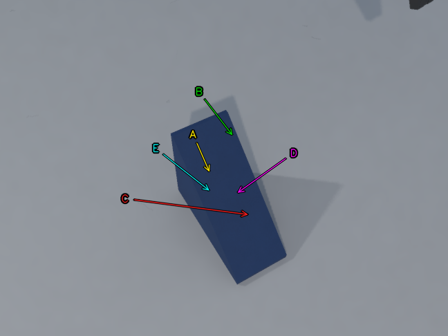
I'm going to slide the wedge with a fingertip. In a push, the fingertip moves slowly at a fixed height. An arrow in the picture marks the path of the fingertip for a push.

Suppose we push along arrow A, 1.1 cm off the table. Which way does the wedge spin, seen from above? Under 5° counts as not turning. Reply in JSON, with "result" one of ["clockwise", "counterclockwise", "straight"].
{"result": "straight"}

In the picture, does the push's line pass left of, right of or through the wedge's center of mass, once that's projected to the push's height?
Through it

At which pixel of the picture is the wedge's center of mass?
(221, 192)

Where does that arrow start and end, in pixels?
From (196, 143) to (208, 170)
